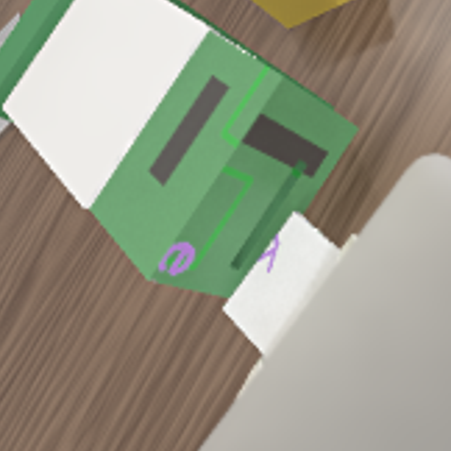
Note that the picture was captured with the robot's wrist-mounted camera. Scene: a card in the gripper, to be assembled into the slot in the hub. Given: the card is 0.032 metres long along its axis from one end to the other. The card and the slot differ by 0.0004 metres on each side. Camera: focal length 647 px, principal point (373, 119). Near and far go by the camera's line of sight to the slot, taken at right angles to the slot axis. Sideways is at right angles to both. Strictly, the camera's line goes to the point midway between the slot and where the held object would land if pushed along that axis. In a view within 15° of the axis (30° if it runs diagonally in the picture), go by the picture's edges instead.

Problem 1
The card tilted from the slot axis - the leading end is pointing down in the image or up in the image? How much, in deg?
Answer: up, 2 deg
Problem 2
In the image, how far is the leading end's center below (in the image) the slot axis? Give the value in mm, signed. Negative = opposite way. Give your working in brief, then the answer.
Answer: Leading end at (260, 260), slot at (268, 215)
Gap along the axis ≈ 1.1 mm
Pushed straight in, it lands at (257, 257)
Its miss has a component of 38.6 px down in the image
Scale that way ≈ 5.18 px/mm
Offset = 38.6 / 5.18 = 7.5 mm
Final answer: 7.5
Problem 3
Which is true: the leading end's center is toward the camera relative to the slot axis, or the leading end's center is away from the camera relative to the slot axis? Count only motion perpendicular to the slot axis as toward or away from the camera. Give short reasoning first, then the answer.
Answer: Leading end at (260, 260), slot at (268, 215)
Gap along the axis ≈ 1.1 mm
Pushed straight in, it lands at (257, 257)
Its miss has a component of 20.2 px away from the camera
Scale that way ≈ 3.17 px/mm
Offset = 20.2 / 3.17 = 6.4 mm
Final answer: away
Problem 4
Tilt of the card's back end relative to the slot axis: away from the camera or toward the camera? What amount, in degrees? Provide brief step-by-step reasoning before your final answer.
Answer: Leading end at (260, 260)
10 mm back along its center line: (292, 292)
If it were straight, that would be at (290, 288)
The difference has a component of 4.9 px away from the camera
At about 2.94 px/mm, that's 4.9 / 2.94 = 1.7 mm
Its back end leans asin(1.7 / 10) = 10° that way, so its leading end points toward the camera
Final answer: away, 10 deg
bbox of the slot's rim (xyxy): [228, 159, 308, 269]
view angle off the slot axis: 50 deg
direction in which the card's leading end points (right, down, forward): [-0.70, -0.52, 0.48]
